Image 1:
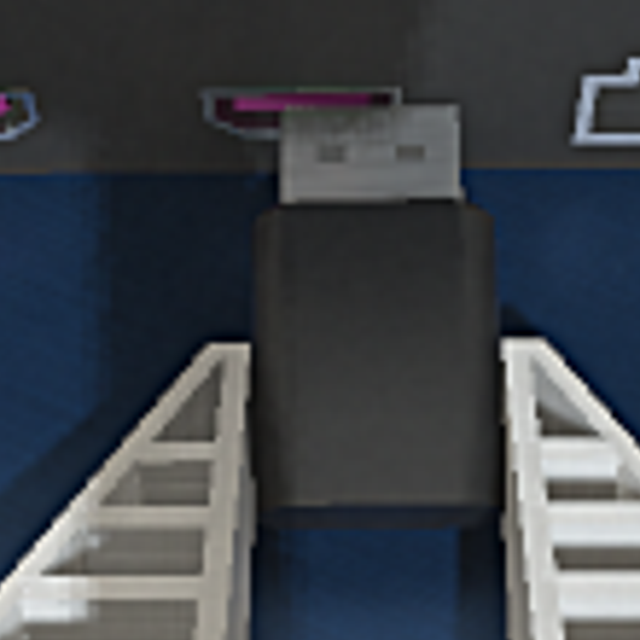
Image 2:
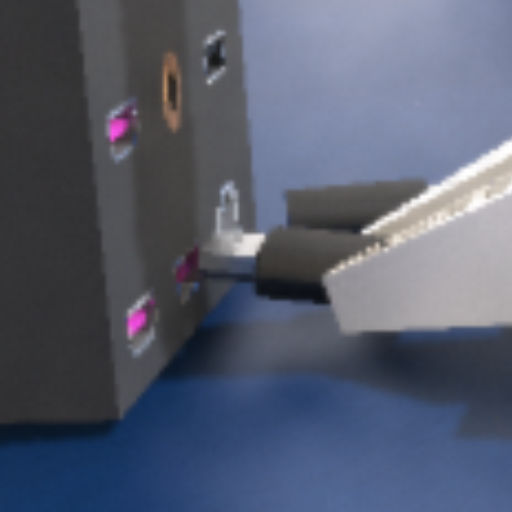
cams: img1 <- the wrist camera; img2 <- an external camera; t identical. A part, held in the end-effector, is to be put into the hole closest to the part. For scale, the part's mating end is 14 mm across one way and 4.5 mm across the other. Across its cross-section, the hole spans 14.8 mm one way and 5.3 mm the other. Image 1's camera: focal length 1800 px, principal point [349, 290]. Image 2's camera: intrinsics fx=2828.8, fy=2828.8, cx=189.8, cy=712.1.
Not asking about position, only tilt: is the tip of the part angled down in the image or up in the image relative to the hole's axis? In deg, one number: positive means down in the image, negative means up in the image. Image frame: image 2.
-8

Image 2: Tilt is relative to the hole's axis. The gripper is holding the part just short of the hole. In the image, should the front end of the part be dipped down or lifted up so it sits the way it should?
down

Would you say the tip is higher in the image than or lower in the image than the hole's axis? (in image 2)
Higher

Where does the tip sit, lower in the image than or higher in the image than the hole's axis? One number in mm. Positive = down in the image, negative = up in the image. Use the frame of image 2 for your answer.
-3

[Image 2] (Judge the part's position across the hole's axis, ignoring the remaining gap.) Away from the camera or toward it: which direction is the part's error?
Away from the camera.

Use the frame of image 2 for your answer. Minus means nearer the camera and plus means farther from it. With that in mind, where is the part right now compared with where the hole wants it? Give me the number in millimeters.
+5 mm

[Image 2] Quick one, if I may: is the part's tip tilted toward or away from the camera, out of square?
Toward

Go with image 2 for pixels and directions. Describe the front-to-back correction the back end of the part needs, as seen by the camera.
Leaning toward the camera

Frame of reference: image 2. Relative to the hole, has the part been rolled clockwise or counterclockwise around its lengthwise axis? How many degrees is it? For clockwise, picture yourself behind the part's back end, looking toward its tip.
0°

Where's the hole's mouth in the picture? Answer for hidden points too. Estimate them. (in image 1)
[302, 112]

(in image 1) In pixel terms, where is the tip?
[370, 117]

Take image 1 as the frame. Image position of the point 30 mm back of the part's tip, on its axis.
[378, 475]

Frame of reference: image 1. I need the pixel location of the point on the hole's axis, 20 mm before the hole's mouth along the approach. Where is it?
[299, 326]

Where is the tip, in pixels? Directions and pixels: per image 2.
[205, 255]

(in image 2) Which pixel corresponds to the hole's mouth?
[188, 273]

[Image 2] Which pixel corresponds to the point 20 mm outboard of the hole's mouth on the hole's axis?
[320, 268]

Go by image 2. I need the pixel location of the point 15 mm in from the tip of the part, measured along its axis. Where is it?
[304, 264]

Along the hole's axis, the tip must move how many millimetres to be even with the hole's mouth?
2 mm

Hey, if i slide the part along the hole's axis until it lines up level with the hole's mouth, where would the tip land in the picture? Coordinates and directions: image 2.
[195, 255]

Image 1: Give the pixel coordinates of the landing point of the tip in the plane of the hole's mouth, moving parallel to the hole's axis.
[370, 101]
